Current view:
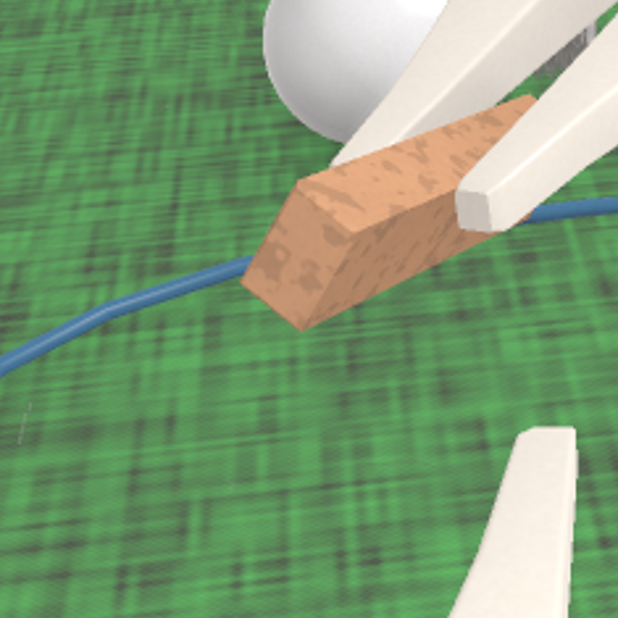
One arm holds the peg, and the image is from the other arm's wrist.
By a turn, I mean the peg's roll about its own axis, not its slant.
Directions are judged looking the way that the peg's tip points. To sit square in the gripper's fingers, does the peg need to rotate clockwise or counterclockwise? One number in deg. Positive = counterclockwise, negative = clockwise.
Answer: -31.2
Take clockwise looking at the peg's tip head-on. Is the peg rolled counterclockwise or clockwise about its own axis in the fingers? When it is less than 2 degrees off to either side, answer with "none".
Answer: Clockwise
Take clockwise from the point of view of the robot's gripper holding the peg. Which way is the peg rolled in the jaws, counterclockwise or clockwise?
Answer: Counterclockwise
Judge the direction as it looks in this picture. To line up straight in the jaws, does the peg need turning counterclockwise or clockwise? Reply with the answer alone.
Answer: Counterclockwise
